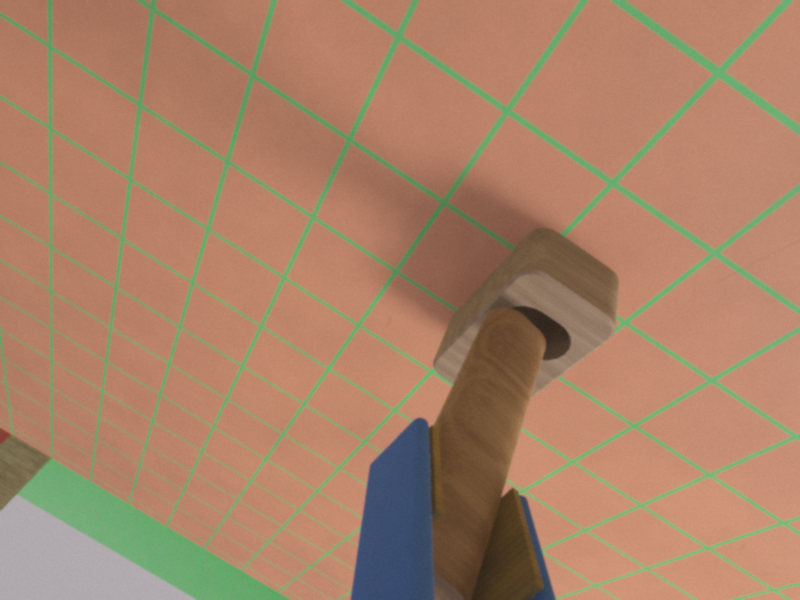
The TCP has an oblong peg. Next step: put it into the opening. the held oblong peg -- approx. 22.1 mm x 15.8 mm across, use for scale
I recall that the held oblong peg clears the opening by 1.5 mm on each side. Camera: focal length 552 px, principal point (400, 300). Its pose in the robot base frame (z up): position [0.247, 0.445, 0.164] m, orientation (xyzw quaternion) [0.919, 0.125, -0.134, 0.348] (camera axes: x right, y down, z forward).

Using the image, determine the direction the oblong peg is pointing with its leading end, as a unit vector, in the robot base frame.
[0.06, -0.09, -0.99]
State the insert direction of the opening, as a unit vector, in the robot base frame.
[0.00, 0.00, -1.00]
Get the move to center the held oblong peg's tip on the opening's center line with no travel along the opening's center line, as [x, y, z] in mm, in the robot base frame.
[6.0, -0.9, 0.0]
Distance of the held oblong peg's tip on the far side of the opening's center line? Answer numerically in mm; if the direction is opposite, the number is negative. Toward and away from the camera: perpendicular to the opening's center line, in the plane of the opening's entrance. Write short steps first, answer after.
Leading end at (513, 334), opening at (533, 334)
Gap along the axis ≈ 4.4 mm
Pushed straight in, it lands at (516, 326)
Its miss has a component of 3.4 px nearer to the camera
Scale that way ≈ 2.27 px/mm
Offset = 3.4 / 2.27 = 1.5 mm
=> -1.5
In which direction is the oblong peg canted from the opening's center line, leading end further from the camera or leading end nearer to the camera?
Further
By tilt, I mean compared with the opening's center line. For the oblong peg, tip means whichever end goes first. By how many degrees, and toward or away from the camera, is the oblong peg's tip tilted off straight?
5 degrees, away from the camera.
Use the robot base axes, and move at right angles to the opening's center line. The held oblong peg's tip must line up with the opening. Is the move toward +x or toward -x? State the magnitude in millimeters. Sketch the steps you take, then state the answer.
Move to the right ≈ 5.9 mm, along [0.99, 0.10, 0.00]
Move further from the camera ≈ 1.5 mm, along [0.10, -0.99, 0.00]
x: 5.9 × 0.99 + 1.5 × 0.1 = 6.0 mm
=> 6.0 mm +x
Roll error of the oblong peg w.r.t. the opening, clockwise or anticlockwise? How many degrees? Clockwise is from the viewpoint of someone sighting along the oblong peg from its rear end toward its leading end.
8 degrees clockwise
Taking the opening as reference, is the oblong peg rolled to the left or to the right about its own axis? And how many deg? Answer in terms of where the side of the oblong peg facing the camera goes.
8 degrees right
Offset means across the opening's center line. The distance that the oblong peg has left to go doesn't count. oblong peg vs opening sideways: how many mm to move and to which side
5.9 mm, right
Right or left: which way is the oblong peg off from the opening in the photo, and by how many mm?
Left, 5.9 mm
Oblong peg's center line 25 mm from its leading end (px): (495, 384)
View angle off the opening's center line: 42 degrees
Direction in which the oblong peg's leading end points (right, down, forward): [0.38, -0.52, 0.77]
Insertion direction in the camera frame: [0.33, -0.61, 0.72]
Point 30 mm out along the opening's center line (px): (516, 401)
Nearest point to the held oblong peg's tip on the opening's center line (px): (531, 342)
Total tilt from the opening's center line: 6 degrees
